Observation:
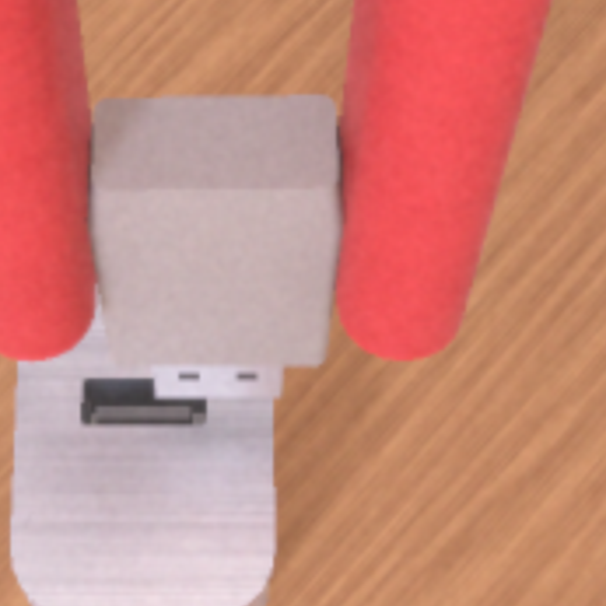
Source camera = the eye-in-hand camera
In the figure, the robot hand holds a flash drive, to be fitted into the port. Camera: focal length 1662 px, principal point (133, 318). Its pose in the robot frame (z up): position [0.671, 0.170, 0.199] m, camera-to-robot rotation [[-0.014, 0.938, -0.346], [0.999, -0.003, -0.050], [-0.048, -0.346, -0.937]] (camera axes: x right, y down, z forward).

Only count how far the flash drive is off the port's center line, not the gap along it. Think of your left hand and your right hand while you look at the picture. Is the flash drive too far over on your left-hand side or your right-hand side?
It's too far over on the right-hand side.

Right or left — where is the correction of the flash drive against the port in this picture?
Left

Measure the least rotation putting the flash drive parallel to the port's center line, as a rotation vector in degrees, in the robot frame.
[0, 4, 0]

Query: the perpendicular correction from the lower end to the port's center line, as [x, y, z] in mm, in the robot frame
[-0.1, -7.5, 0.0]

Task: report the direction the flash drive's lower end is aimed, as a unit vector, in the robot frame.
[0.07, 0.01, -1.00]

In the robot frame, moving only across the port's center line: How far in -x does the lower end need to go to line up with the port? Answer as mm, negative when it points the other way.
0.1

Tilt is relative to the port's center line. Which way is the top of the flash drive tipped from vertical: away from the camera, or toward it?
away

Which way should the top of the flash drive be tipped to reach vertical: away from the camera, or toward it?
toward
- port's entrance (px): (143, 402)
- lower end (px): (218, 377)
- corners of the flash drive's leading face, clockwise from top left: (156, 355), (281, 355), (282, 398), (155, 399)
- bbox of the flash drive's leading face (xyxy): [155, 355, 282, 399]
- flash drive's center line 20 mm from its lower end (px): (217, 286)
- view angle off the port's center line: 17.6°
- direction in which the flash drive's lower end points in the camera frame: [0.05, 0.41, 0.91]
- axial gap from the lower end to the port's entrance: 8.2 mm
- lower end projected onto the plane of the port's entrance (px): (218, 402)
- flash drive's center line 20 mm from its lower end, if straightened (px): (219, 302)
